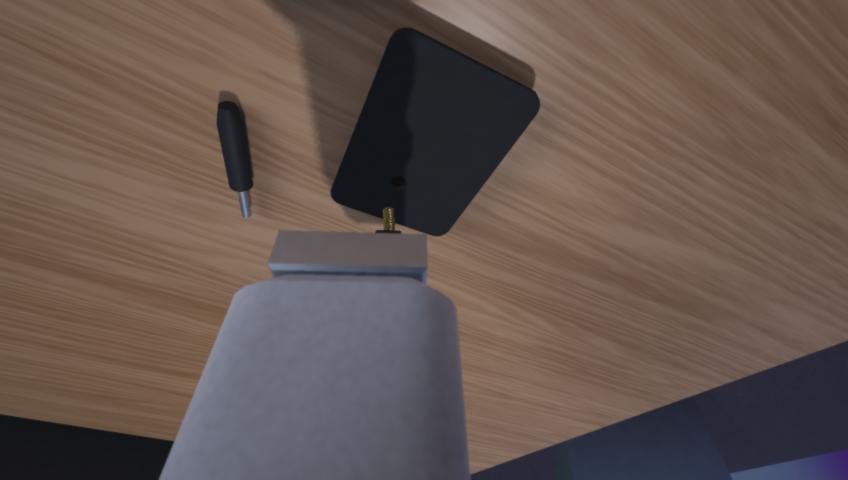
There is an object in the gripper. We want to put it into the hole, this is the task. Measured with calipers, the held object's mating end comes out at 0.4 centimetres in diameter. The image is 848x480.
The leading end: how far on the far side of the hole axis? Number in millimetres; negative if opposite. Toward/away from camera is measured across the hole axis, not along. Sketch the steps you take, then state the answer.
Leading end at (388, 210), hole at (398, 182)
Gap along the axis ≈ 17.8 mm
Pushed straight in, it lands at (392, 179)
Its miss has a component of 3.0 px to the near side
Scale that way ≈ 2.04 px/mm
Offset = 3.0 / 2.04 = 1.5 mm
Answer: -1.5
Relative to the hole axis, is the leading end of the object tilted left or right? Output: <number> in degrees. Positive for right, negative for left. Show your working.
Leading end at (388, 210)
10 mm back along its center line: (389, 234)
If it were straight, that would be at (386, 230)
The difference has a component of 3.8 px right
At about 2.97 px/mm, that's 3.8 / 2.97 = 1.3 mm
Its back end leans asin(1.3 / 10) = 7° that way, so its leading end points left
Answer: -7
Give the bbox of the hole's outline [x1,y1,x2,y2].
[391, 177, 405, 188]
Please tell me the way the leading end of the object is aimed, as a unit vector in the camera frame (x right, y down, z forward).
[-0.08, -0.86, 0.50]
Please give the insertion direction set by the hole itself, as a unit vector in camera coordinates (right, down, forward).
[0.02, -0.71, 0.70]
